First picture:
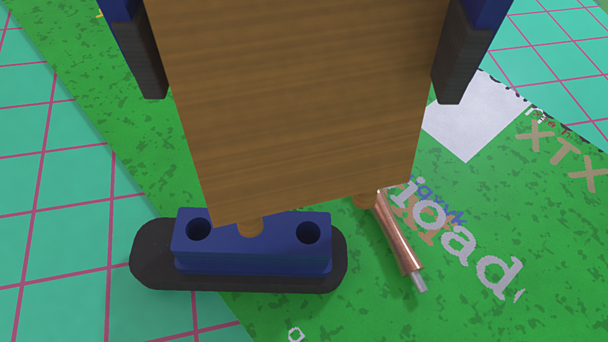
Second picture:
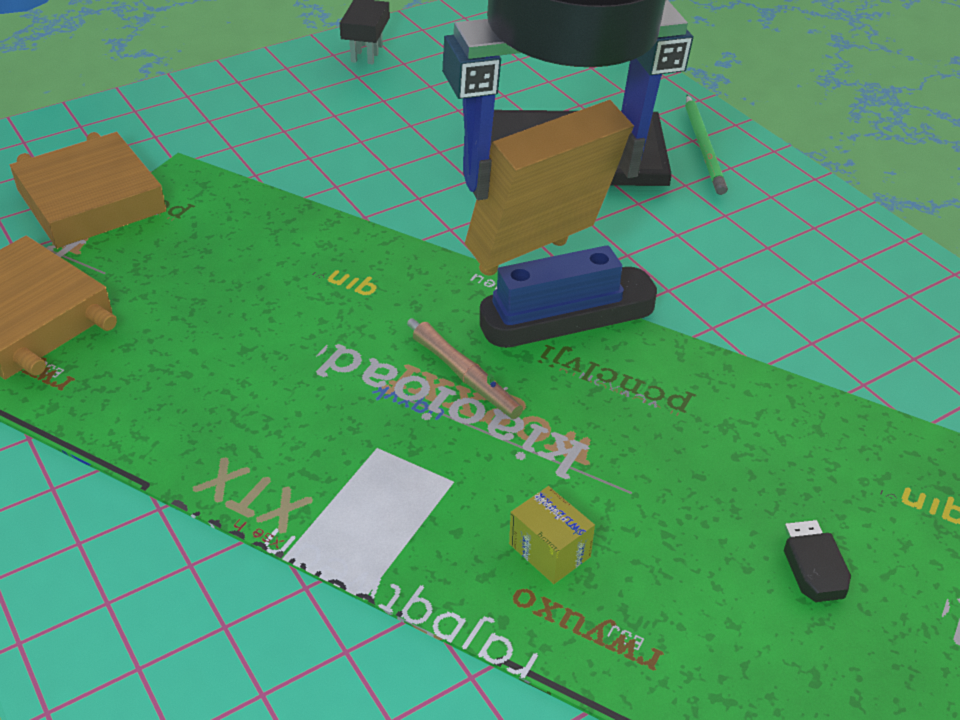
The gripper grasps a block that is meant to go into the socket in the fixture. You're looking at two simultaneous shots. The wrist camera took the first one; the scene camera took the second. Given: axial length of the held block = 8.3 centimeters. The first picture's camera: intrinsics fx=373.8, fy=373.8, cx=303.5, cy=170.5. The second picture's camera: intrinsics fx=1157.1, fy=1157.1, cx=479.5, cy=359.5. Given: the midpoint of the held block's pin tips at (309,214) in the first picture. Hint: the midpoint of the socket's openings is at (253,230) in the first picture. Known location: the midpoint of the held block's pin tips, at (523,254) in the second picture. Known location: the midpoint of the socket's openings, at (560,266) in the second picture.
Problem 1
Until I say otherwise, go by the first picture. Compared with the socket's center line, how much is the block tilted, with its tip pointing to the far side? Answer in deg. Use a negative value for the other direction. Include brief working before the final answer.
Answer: Tip at (309,214)
50 mm back along its center line: (305,93)
If it were straight, that would be at (323,127)
The difference has a component of 38.5 px to the far side
At about 2.94 px/mm, that's 38.5 / 2.94 = 13.1 mm
Its back end leans asin(13.1 / 50) = 15° that way, so its tip points to the near side
Answer: -15

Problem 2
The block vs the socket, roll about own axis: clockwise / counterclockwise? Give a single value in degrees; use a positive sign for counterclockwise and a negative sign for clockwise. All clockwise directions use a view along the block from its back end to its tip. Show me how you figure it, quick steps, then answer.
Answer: Across its tip, its midline runs from (239,231) to (374,198)
Matched to the socket, that would run from (238,215) to (380,213)
So it's rolled about 16° counterclockwise
Answer: 16

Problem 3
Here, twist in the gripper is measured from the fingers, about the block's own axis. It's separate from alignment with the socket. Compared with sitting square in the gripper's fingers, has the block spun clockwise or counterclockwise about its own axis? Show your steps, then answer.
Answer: Across its tip, its midline runs from (239,231) to (374,198)
Square in the fingers, that would run from (238,215) to (380,213)
So it's rolled about 16° counterclockwise
Answer: Counterclockwise

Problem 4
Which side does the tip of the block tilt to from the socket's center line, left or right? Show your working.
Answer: Tip at (309,214)
50 mm back along its center line: (305,93)
If it were straight, that would be at (323,127)
The difference has a component of 16.5 px left
At about 3.84 px/mm, that's 16.5 / 3.84 = 4.3 mm
Its back end leans asin(4.3 / 50) = 5° that way, so its tip points right
Answer: Right
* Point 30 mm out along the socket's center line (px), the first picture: (248,193)
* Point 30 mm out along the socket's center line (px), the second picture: (563,218)
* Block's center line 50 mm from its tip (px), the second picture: (547,184)
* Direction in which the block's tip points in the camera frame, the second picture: [-0.18, 0.55, 0.81]
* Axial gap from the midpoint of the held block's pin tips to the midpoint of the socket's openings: 13.7 mm
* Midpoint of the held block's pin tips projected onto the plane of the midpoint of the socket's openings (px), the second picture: (522,276)
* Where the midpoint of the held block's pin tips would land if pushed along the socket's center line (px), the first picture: (306,229)
